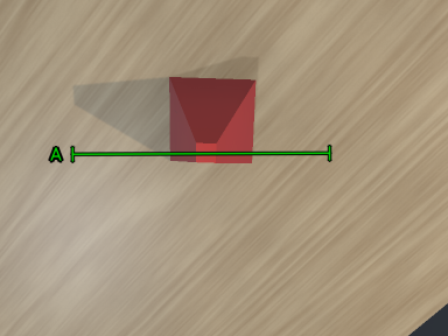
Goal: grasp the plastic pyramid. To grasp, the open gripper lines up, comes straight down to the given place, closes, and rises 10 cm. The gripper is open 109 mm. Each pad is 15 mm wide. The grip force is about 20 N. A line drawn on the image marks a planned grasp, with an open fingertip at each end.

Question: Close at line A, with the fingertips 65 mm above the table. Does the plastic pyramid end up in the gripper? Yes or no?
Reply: No
